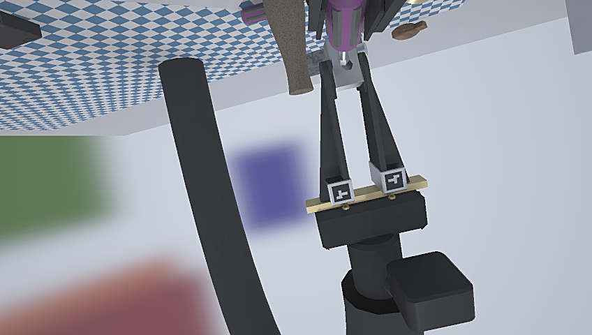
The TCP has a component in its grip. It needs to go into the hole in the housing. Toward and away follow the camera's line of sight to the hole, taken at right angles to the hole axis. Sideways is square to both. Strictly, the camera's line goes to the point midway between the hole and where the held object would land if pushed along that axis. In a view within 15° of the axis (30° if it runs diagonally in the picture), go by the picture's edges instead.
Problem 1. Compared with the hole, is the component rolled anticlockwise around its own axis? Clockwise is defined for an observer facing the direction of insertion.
No
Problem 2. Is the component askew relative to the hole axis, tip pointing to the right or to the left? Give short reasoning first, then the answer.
Tip at (343, 60)
50 mm back along its center line: (344, 24)
If it were straight, that would be at (359, 26)
The difference has a component of 14.2 px to the left
At about 2.29 px/mm, that's 14.2 / 2.29 = 6.2 mm
Its tail end leans asin(6.2 / 50) = 7° that way, so its tip points to the right
Answer: Right
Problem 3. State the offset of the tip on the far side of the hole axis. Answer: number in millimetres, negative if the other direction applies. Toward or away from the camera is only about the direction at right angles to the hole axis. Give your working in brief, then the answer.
Tip at (343, 60), hole at (347, 65)
Gap along the axis ≈ 12.2 mm
Pushed straight in, it lands at (340, 66)
Its miss has a component of 4.4 px nearer to the camera
Scale that way ≈ 1.6 px/mm
Offset = 4.4 / 1.6 = 2.8 mm
Answer: -2.8
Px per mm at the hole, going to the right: 1.6
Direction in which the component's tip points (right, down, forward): [0.14, -0.01, 0.99]
